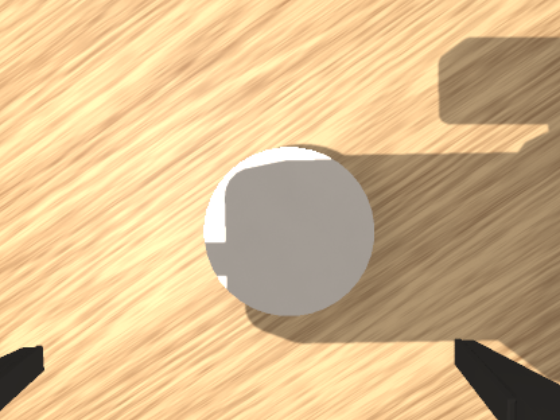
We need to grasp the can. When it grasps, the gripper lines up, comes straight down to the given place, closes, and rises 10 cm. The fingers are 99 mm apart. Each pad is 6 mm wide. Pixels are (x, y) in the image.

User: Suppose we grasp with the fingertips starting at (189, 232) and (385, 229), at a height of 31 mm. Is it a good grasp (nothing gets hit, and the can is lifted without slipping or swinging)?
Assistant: Yes.
